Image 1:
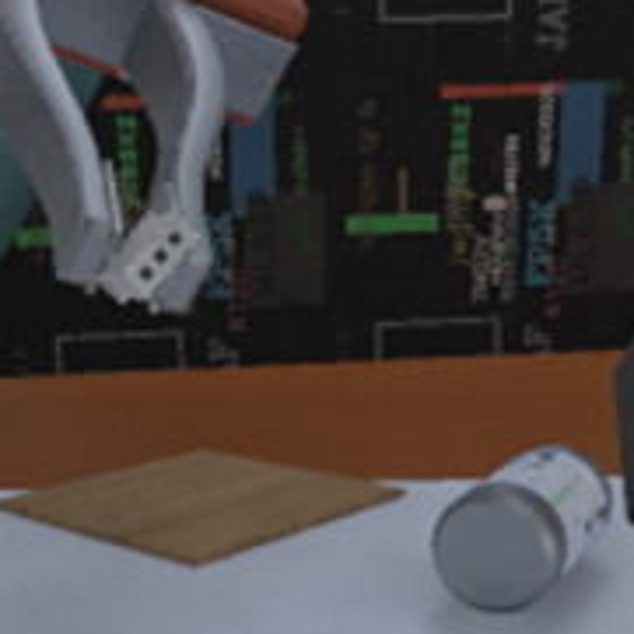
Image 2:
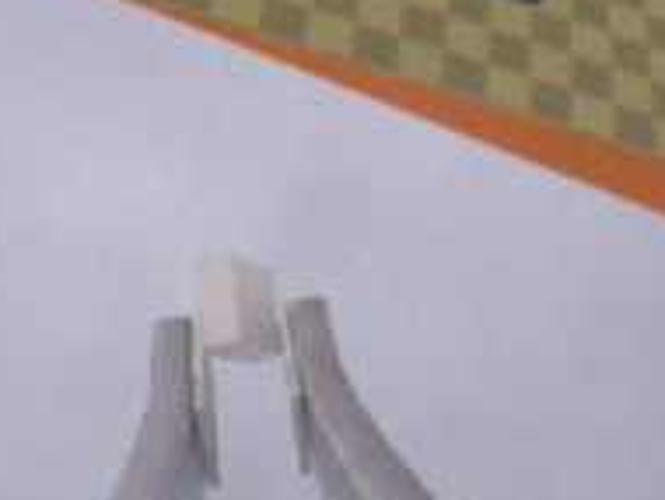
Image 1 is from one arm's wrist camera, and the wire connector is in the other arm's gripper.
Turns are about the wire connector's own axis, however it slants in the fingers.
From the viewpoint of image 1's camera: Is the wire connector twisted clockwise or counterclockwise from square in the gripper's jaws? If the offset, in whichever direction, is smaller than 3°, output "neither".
Clockwise
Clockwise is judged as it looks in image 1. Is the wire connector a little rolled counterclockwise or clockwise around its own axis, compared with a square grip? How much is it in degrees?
Clockwise, 27°
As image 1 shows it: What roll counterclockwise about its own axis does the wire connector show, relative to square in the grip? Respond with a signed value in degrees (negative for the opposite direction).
-27
